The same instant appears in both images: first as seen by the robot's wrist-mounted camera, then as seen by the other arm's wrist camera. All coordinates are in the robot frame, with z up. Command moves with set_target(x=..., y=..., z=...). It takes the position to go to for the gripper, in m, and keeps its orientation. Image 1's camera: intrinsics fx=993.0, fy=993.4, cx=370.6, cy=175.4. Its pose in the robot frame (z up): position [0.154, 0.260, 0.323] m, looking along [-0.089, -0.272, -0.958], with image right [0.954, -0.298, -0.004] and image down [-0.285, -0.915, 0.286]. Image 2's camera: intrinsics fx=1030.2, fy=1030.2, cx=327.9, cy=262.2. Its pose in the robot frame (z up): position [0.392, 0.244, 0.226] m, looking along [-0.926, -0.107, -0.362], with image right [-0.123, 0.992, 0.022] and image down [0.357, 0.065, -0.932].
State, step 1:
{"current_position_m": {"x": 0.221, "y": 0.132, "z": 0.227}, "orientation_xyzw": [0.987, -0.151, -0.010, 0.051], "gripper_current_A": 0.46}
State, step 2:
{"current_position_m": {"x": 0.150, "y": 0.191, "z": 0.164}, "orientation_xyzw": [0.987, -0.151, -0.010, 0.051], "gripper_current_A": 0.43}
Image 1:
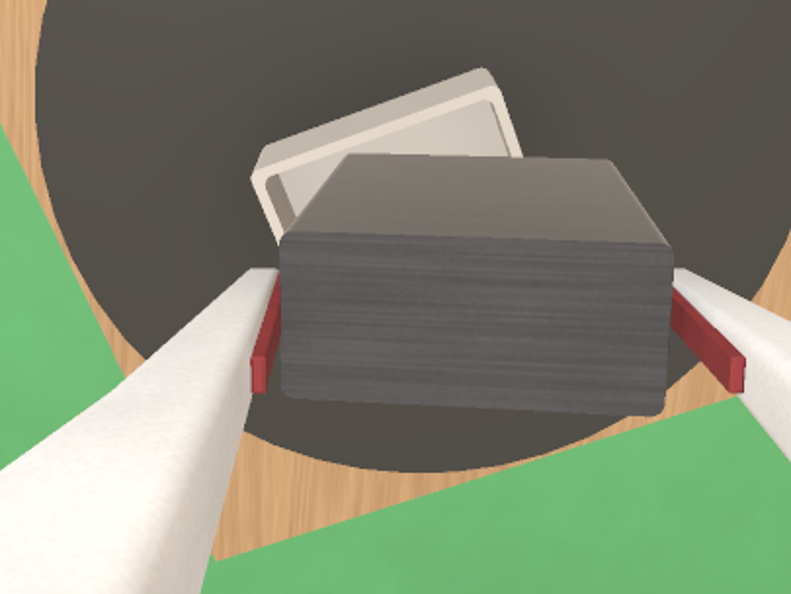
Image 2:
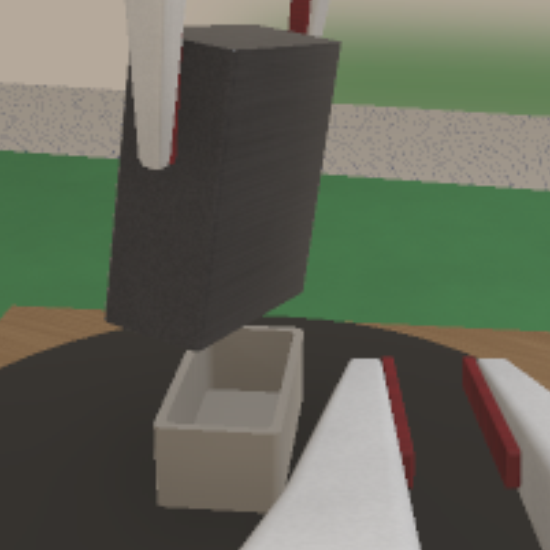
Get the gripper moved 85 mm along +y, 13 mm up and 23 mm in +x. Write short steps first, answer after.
Now at {"x": 0.150, "y": 0.191, "z": 0.164}
Move by {"x": 0.023, "y": 0.085, "z": 0.013}
x: 0.150 + 0.023 = 0.173
y: 0.191 + 0.085 = 0.276
z: 0.164 + 0.013 = 0.177
So: set_target(x=0.173, y=0.276, z=0.177)
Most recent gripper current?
0.43 A
